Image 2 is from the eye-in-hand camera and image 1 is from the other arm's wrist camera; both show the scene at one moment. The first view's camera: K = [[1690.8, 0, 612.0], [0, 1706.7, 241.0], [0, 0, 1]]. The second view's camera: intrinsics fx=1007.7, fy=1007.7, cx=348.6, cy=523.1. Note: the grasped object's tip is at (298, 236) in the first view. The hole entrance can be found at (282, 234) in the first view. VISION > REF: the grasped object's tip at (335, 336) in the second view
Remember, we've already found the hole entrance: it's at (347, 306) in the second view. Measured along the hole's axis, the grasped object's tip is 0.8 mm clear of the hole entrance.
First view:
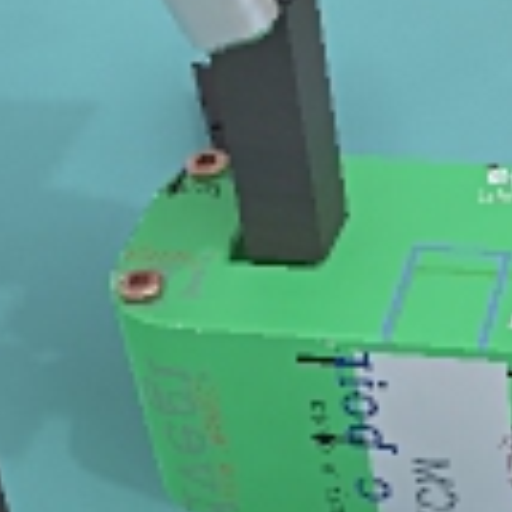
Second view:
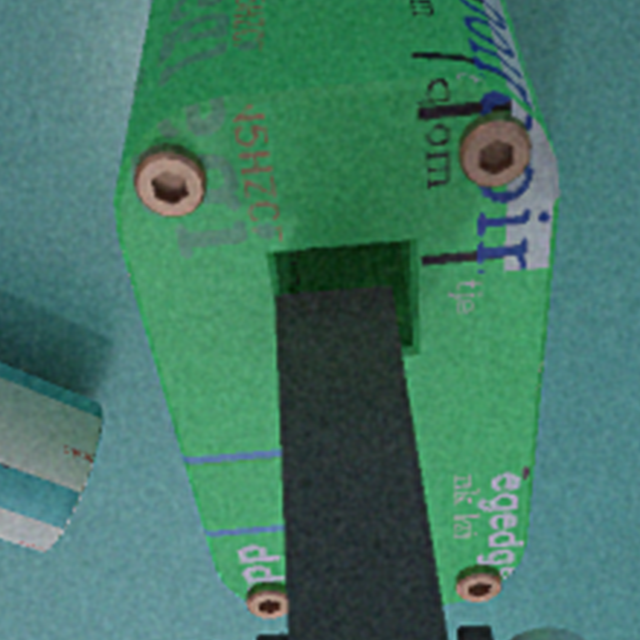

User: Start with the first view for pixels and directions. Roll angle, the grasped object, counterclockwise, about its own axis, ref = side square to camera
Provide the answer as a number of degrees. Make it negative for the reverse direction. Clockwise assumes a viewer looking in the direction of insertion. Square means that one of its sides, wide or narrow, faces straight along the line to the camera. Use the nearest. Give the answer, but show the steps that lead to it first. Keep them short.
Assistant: Across its leading end, its midline runs from (260, 232) to (337, 239)
Square to the camera, that would run from (258, 242) to (338, 229)
So it's rolled about 24° clockwise
Answer: -24
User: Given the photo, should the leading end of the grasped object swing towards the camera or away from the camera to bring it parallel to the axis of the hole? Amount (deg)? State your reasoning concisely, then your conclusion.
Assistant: Leading end at (298, 236)
20 mm back along its center line: (275, 95)
If it were straight, that would be at (273, 98)
The difference has a component of 2.5 px away from the camera
At about 4.7 px/mm, that's 2.5 / 4.7 = 0.5 mm
Its back end leans asin(0.5 / 20) = 1° that way, so its leading end points towards the camera
Answer: 1 degree away
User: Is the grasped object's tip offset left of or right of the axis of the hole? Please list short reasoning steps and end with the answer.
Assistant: Leading end at (298, 236), hole at (282, 234)
Gap along the axis ≈ 0.8 mm
Pushed straight in, it lands at (299, 241)
Its miss has a component of 15.4 px right
Scale that way ≈ 8.26 px/mm
Offset = 15.4 / 8.26 = 1.9 mm
Answer: Right
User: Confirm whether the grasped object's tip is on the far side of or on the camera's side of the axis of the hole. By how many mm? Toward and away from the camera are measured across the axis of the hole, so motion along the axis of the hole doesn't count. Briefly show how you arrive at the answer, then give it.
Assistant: The first view: leading end at (298, 236), hole at (282, 234)
The second view: leading end at (335, 336), hole at (347, 306)
Let g be the gap along the axis, d the offset away from the first view's camera, and s the offset to the right in the first view
s ≈ 1.9 mm
In the first view it looks -0.6 mm out along the axis: 0.8 g + 0.6 d = -0.6
In the second view it looks -1.2 mm across the axis (right is positive): 0.91 d + 0.41 s = -1.2
Solving: g = 0.9 mm, d = -2.2 mm
Answer: 2.2 mm to the camera's side
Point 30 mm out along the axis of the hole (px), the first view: (243, 22)
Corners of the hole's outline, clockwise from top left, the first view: (252, 204), (338, 209), (314, 265), (225, 259)
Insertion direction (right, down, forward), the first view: [0.03, 0.79, 0.62]
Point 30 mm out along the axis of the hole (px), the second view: (366, 589)
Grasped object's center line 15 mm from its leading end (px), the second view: (348, 461)
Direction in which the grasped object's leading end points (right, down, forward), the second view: [-0.07, -0.76, 0.64]
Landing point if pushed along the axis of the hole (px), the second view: (335, 330)
